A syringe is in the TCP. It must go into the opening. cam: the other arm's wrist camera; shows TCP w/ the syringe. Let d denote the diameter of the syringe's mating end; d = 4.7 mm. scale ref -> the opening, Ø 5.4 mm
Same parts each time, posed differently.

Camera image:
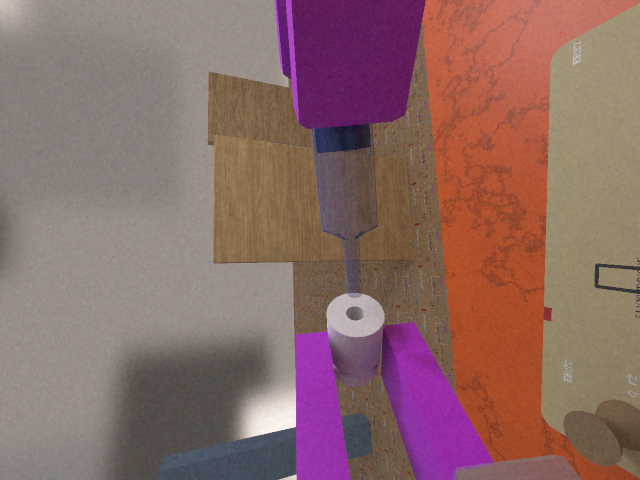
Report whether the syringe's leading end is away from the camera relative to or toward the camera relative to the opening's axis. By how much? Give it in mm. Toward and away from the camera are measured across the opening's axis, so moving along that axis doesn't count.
0.1 mm away

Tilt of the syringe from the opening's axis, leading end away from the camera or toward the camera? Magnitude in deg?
19 deg toward

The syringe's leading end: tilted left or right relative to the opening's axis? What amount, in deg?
6 deg right
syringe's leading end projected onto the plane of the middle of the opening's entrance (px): x=354, y=312
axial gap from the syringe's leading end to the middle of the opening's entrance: 7.3 mm

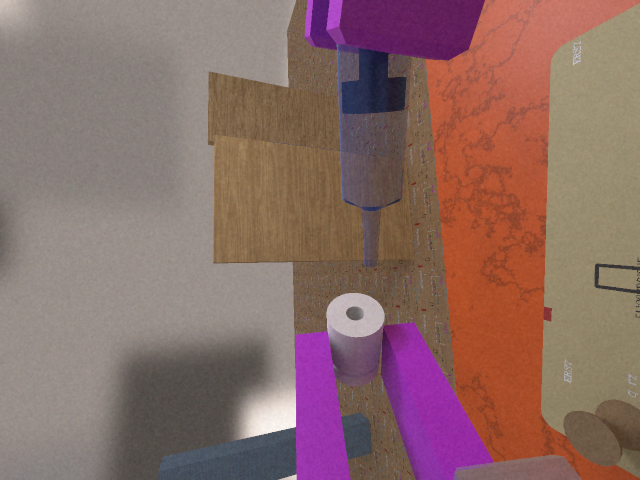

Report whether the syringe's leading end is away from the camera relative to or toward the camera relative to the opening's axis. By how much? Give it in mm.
5.4 mm away

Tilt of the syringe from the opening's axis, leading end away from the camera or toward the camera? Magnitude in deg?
7 deg toward

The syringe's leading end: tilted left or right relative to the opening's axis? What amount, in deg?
2 deg right
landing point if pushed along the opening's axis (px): x=368, y=300
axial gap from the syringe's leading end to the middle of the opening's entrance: 14.6 mm

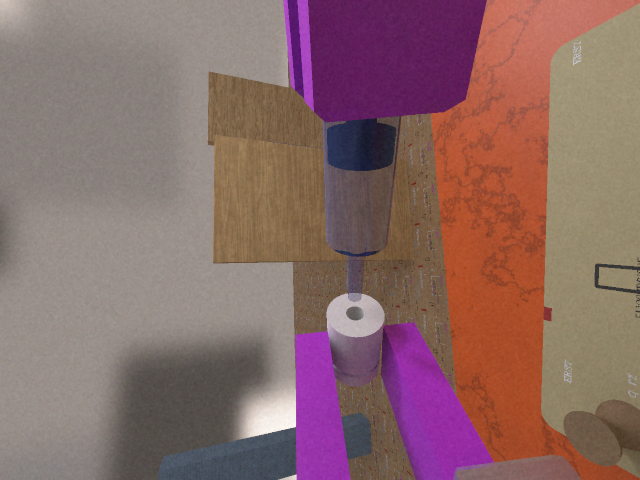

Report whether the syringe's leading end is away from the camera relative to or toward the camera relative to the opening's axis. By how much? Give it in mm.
0.1 mm toward

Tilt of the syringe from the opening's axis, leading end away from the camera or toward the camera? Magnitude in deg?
0 deg

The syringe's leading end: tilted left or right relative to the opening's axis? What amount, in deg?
0 deg
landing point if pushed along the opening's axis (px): x=354, y=313
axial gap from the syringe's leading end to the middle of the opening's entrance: 6.8 mm

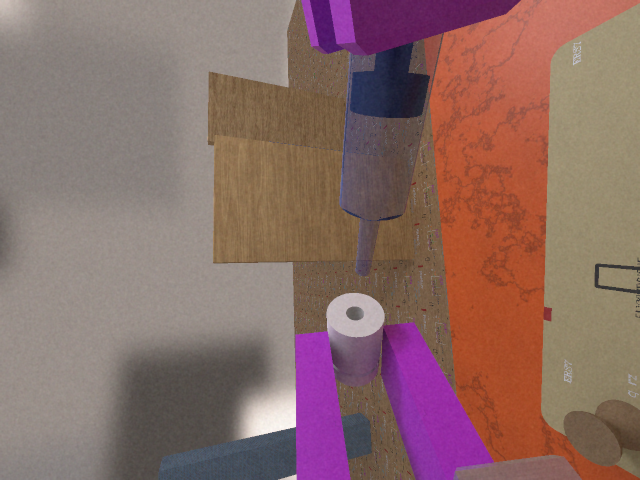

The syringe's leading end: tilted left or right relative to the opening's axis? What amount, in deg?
4 deg left
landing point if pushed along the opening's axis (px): x=360, y=313
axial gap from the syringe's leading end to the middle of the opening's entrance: 16.1 mm
